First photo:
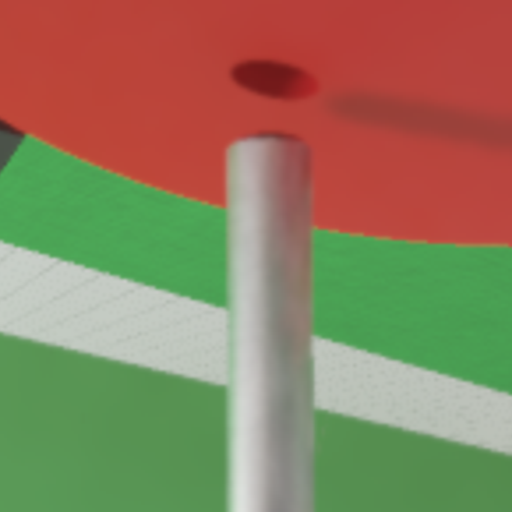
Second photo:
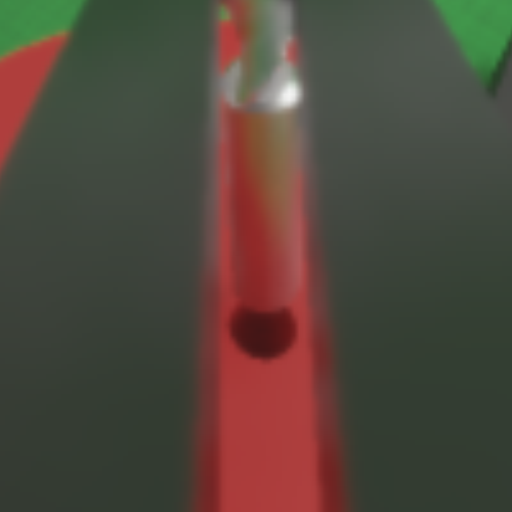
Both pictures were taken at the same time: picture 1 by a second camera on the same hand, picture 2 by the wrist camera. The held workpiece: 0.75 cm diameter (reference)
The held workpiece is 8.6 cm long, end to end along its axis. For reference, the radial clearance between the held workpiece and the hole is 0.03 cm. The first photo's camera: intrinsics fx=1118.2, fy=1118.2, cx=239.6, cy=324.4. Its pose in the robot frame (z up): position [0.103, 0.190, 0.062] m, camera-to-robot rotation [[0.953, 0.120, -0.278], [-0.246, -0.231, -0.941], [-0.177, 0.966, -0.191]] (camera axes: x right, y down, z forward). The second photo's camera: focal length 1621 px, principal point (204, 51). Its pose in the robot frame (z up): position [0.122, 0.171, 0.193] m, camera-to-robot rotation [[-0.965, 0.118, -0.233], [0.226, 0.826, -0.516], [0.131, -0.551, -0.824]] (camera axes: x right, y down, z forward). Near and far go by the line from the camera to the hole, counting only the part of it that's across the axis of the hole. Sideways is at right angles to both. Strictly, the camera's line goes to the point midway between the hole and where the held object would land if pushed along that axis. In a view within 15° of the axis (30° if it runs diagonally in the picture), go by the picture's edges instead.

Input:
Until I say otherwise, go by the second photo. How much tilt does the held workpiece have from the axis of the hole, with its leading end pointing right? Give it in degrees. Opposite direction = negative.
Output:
11.2
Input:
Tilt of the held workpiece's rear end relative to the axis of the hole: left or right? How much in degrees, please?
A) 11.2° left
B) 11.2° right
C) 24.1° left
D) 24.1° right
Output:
A
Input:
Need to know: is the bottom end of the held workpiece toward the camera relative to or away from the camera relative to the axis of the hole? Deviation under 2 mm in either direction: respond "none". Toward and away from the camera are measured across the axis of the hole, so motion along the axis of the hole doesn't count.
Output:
Away
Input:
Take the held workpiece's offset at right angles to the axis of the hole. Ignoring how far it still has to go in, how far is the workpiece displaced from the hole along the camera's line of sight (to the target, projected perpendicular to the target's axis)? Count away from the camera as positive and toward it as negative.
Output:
+2.7 mm
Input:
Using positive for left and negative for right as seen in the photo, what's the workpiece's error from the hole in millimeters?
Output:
+1.4 mm
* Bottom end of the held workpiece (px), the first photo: (270, 141)
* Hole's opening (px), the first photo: (274, 80)
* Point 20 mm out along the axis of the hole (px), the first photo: (234, 300)
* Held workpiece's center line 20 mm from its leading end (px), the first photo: (270, 365)
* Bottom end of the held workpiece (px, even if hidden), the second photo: (265, 286)
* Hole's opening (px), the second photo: (263, 327)
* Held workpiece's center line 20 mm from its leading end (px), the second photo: (262, 187)
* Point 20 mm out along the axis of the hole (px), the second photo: (293, 248)
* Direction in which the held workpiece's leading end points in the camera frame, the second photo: [0.04, 0.63, 0.78]
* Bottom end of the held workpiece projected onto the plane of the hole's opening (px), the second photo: (259, 303)
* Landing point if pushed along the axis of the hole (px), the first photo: (278, 95)
